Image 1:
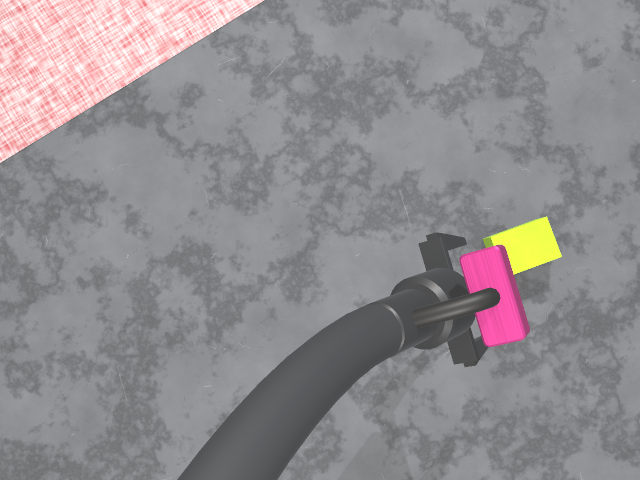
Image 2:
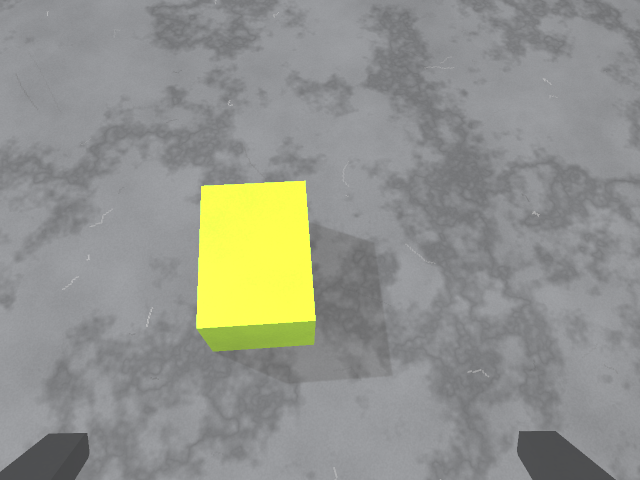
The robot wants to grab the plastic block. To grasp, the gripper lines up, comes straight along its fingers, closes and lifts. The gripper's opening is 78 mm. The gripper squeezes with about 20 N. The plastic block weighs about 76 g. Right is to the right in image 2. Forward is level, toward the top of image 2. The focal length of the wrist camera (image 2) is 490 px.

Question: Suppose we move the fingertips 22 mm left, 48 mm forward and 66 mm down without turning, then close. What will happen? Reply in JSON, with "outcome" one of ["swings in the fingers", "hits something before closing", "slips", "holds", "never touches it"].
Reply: {"outcome": "never touches it"}
